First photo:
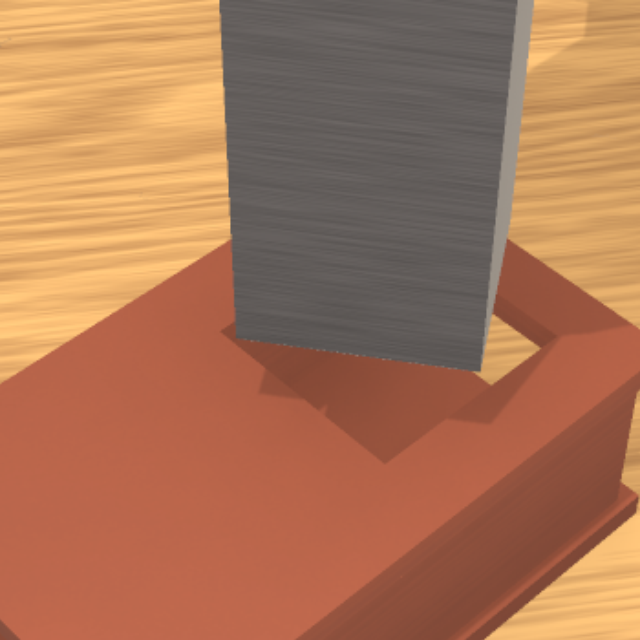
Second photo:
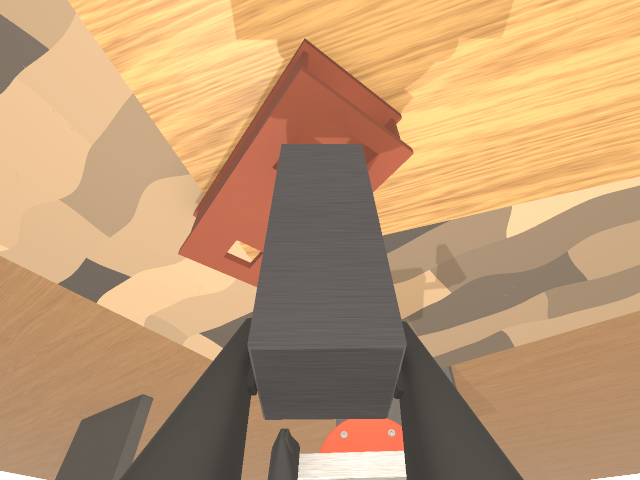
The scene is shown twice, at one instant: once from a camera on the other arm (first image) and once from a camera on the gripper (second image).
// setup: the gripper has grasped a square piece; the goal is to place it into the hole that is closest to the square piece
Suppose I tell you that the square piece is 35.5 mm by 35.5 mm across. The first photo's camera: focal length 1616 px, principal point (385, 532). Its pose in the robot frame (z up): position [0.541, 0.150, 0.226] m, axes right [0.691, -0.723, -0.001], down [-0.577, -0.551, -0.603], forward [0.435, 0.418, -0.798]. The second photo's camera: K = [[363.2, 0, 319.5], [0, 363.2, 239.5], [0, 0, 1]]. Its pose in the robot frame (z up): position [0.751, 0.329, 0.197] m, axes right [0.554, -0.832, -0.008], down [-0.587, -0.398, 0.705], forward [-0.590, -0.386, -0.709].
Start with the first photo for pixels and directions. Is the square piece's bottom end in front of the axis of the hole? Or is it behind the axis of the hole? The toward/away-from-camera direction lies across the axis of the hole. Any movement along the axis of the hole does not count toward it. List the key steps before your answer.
The first photo: tip at (378, 281), hole at (388, 333)
The second photo: tip at (321, 178), hole at (324, 160)
Let g be the gap along the axis, d the offset away from the first photo's camera, and s the offset to the right in the first photo
s ≈ -1.5 mm
In the first photo it looks 7.8 mm out along the axis: 0.7 g + 0.72 d = 7.8
In the second photo it looks 8.1 mm out along the axis: 0.54 g - 0.83 d - 0.14 s = 8.1
Solving: g = 12.5 mm, d = -1.4 mm
So: in front

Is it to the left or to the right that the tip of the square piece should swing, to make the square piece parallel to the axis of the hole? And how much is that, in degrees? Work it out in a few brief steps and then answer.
Tip at (378, 281)
30 mm back along its center line: (384, 108)
If it were straight, that would be at (377, 120)
The difference has a component of 7.1 px to the right
At about 7.35 px/mm, that's 7.1 / 7.35 = 1.0 mm
Its tail end leans asin(1.0 / 30) = 2° that way, so its tip points to the left
So: right, 2 degrees

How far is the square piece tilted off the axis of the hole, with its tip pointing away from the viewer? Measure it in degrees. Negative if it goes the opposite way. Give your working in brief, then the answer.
If it were straight, the square piece would be seen about 46° from end-on
It's seen about 51° from end-on
Its tail end leans 51 - 46 = 5° away from the viewer, so its tip points toward the viewer
So: -5

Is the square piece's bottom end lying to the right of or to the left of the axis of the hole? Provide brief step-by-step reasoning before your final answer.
Tip at (378, 281), hole at (388, 333)
Gap along the axis ≈ 12.7 mm
Pushed straight in, it lands at (379, 340)
Its miss has a component of 9.3 px to the left
Scale that way ≈ 6.37 px/mm
Offset = 9.3 / 6.37 = 1.5 mm
So: left
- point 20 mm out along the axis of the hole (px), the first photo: (388, 238)
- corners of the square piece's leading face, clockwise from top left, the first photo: (291, 199), (505, 227), (476, 371), (241, 339)
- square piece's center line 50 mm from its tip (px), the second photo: (323, 247)
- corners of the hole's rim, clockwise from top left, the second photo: (315, 110), (378, 153), (331, 202), (272, 167)
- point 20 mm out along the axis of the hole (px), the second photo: (324, 185)
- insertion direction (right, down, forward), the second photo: [0.01, -0.71, 0.71]
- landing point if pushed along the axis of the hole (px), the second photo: (321, 163)

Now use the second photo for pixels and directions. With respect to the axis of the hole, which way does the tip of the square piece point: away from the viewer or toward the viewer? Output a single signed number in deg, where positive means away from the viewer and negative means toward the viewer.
5
